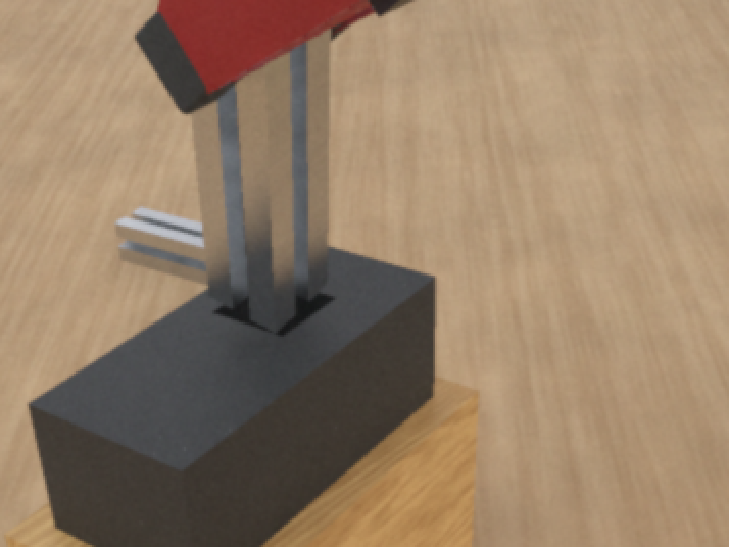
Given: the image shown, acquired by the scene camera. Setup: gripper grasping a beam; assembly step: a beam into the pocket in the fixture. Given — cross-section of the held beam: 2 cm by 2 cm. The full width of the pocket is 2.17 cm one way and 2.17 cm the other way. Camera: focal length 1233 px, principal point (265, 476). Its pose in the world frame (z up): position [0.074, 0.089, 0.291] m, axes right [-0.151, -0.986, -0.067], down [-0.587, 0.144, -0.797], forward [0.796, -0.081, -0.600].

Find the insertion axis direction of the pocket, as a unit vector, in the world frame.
[0.00, 0.00, -1.00]

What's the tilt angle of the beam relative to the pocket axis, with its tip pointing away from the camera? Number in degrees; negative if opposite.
17

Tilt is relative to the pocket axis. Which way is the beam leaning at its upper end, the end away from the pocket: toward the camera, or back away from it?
Toward the camera

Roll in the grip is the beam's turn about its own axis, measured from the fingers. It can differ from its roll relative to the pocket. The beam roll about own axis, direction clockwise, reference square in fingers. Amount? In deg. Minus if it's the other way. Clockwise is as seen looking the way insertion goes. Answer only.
-1

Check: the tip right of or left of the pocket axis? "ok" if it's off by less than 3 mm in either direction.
ok

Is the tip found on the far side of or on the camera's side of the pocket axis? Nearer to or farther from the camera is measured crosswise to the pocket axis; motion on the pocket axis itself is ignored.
camera's side

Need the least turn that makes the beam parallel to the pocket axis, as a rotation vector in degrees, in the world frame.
[1, 17, 0]

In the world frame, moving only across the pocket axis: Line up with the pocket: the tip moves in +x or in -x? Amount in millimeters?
+x, 4.6 mm

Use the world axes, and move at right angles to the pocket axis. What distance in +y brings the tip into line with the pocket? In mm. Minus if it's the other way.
-1.8

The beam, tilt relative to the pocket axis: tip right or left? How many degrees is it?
left, 1°

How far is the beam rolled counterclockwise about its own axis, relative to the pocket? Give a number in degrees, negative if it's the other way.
-1
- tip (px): (268, 289)
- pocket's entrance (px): (274, 305)
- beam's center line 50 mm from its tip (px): (260, 113)
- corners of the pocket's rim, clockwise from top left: (211, 312), (267, 275), (337, 297), (282, 336)
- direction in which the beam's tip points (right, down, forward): [0.03, 0.59, 0.80]
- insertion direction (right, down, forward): [0.07, 0.80, 0.60]
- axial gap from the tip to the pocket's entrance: 6.9 mm
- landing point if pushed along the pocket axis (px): (270, 315)
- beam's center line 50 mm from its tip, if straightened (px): (252, 80)
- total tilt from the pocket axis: 17°
